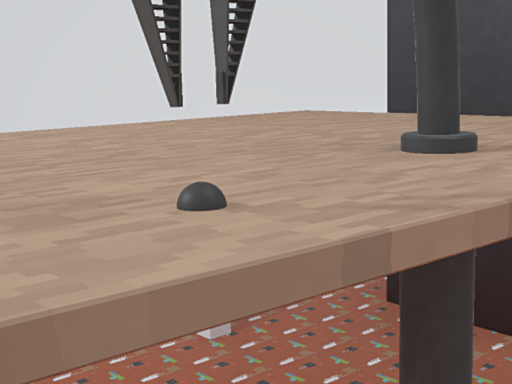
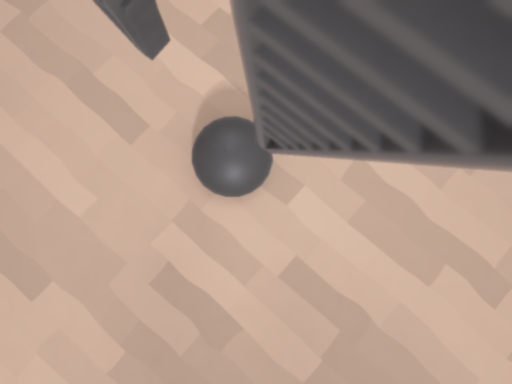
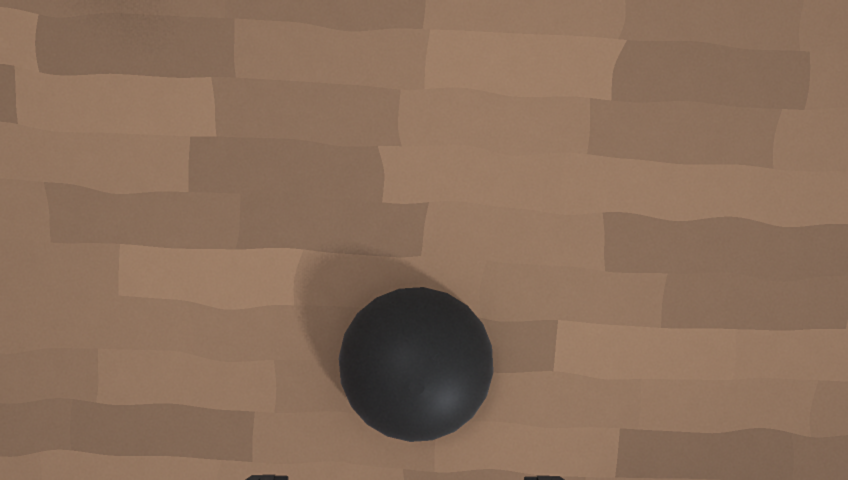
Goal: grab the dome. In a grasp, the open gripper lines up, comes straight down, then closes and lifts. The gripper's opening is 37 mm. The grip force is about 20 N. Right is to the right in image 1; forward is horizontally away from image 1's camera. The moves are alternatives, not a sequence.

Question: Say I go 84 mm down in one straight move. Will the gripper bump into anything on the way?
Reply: Yes.

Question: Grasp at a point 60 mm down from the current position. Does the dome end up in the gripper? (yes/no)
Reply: no
